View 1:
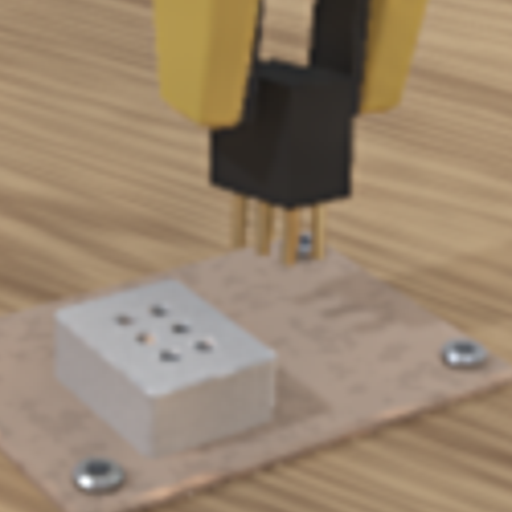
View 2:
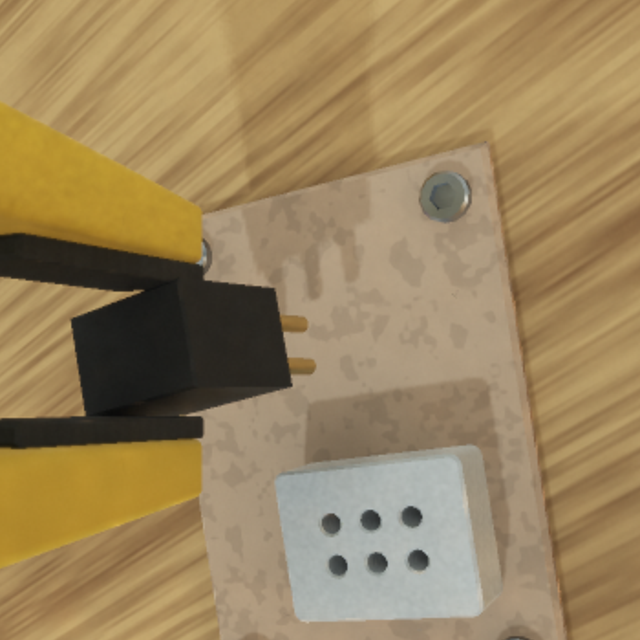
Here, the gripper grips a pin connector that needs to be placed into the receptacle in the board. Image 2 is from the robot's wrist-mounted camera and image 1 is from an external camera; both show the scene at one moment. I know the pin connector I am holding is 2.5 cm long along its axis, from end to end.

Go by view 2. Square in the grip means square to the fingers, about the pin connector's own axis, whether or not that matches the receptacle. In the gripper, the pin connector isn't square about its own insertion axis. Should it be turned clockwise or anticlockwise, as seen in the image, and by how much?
clockwise, 12°

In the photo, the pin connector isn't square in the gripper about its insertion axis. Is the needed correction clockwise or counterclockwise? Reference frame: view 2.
Clockwise

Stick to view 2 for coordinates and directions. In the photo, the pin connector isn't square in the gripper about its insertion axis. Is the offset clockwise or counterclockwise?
Counterclockwise

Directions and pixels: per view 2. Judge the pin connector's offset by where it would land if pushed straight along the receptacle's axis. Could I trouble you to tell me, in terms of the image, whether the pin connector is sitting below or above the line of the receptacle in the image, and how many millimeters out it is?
Above, 24.7 mm

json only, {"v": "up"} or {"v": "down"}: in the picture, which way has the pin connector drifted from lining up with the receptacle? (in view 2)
{"v": "up"}

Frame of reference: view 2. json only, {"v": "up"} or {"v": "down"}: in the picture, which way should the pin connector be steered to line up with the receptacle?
{"v": "down"}

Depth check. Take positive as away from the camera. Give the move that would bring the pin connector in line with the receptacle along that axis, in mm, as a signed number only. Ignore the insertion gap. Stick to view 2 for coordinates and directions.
-5.0

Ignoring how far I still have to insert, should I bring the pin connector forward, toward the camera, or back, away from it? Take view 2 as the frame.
I should bring it forward.

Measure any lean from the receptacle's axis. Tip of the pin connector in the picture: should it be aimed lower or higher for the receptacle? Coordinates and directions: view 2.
higher

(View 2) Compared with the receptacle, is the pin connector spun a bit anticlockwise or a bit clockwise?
anticlockwise

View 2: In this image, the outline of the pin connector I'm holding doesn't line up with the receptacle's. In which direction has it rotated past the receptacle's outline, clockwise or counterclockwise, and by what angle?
Counterclockwise, 5°.

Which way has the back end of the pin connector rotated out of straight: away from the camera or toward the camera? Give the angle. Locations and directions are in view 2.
Away from the camera, 9°
